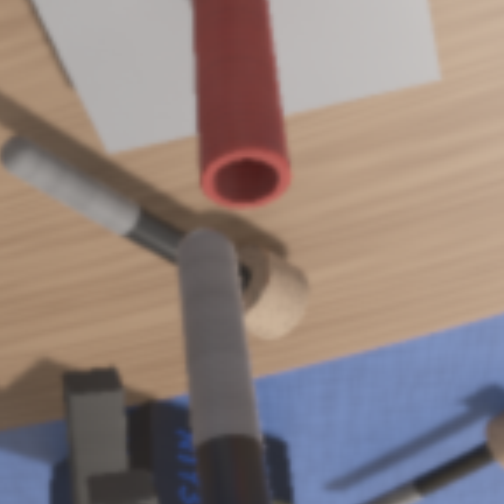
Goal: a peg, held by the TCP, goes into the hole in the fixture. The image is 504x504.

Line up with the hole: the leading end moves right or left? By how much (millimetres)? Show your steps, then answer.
Leading end at (203, 236), hole at (245, 181)
Gap along the axis ≈ 8.9 mm
Pushed straight in, it lands at (200, 184)
Its miss has a component of 45.0 px left
Scale that way ≈ 7.54 px/mm
Offset = 45.0 / 7.54 = 6.0 mm
Answer: 6.0 mm right
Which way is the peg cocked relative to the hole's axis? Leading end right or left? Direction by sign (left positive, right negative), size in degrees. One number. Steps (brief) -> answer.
Leading end at (203, 236)
30 mm back along its center line: (227, 441)
If it were straight, that would be at (217, 447)
The difference has a component of 11.0 px right
At about 9.2 px/mm, that's 11.0 / 9.2 = 1.2 mm
Its back end leans asin(1.2 / 30) = 2° that way, so its leading end points left
Answer: +2
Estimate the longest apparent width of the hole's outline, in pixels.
69
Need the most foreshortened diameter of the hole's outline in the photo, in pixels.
45
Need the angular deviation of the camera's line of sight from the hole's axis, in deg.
49
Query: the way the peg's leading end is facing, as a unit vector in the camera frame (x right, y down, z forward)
[-0.16, -0.60, 0.78]
